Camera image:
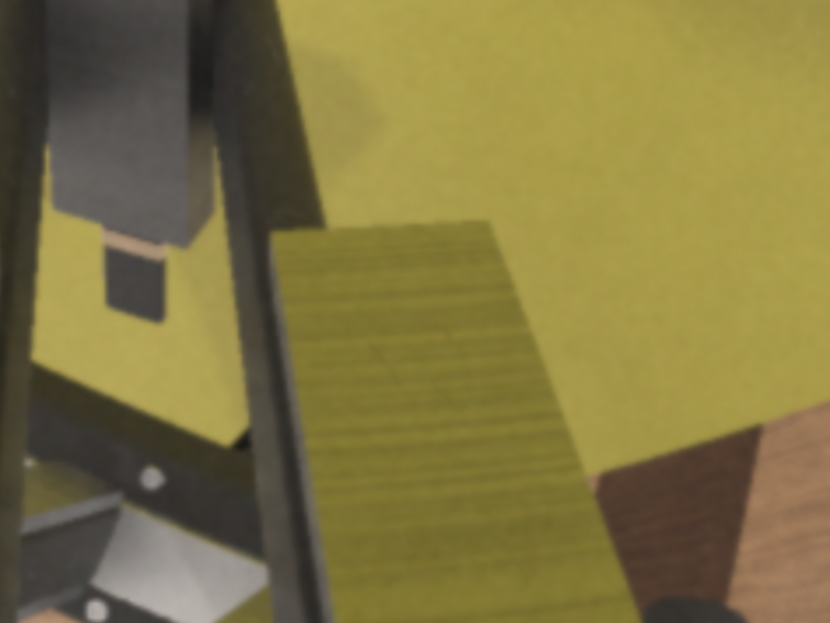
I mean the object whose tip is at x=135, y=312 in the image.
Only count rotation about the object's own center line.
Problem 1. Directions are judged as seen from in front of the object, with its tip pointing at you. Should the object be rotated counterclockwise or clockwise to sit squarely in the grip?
clockwise
